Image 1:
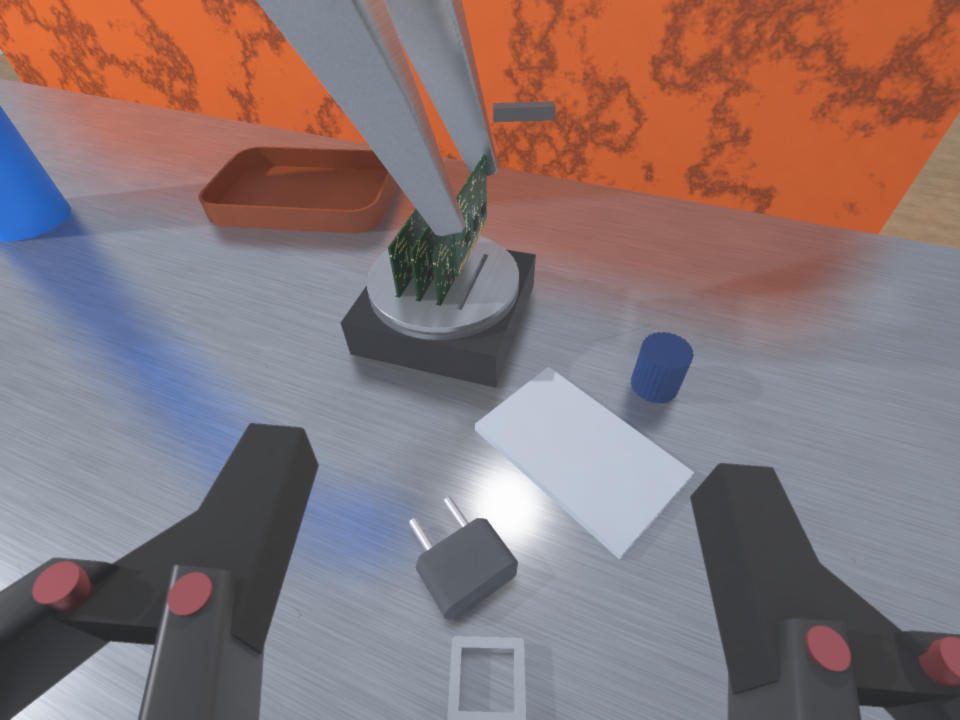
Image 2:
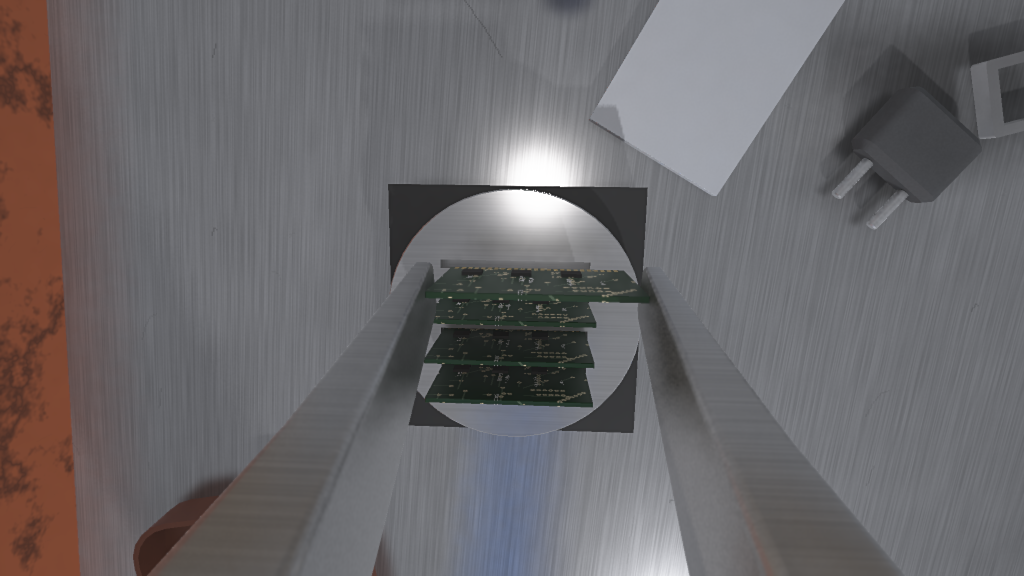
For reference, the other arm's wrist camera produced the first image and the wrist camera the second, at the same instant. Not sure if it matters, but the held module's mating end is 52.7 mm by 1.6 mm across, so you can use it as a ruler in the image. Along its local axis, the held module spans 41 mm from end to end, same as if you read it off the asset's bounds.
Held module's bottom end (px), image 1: (471, 247)
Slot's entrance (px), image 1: (473, 280)
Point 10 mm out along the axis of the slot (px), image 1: (472, 267)
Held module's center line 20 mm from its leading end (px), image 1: (470, 216)
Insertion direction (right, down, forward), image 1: [0.02, 0.66, 0.75]
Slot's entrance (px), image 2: (514, 265)
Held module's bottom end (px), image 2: (537, 271)
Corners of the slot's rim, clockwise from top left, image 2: (440, 259), (590, 262), (590, 271), (440, 267)
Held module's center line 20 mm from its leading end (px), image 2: (536, 282)
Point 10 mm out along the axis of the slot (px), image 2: (513, 269)
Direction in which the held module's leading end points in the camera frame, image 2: [0.05, -0.18, 0.98]
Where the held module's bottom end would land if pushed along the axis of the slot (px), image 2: (537, 258)
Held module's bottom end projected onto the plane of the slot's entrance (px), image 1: (473, 289)

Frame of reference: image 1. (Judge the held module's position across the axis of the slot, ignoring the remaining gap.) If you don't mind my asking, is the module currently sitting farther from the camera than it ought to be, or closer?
closer

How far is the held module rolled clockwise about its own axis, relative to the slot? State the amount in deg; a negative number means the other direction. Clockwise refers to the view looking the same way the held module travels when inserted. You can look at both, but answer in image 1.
0

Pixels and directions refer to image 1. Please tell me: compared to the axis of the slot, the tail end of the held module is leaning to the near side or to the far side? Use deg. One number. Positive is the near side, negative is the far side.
0

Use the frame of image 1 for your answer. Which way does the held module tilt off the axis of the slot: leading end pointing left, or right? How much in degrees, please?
0°
